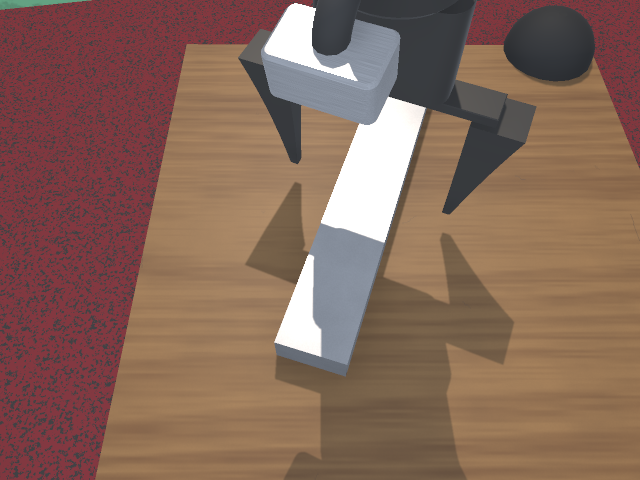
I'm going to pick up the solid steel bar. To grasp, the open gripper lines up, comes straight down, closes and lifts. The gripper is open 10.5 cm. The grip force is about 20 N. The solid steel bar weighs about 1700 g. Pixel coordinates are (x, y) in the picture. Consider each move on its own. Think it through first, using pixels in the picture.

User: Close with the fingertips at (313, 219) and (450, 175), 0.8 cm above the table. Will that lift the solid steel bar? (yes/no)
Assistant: Way in: clear.
The fingers overlap it by 1.2 cm from their tips.
They meet a corner or a slope.
That's too steep for friction to hold.
Answer: no

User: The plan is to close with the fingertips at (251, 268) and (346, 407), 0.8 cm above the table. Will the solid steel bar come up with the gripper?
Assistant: Way in: clear.
The fingers overlap it by 1.2 cm from their tips.
They meet a corner or a slope.
That's too steep for friction to hold.
Answer: No
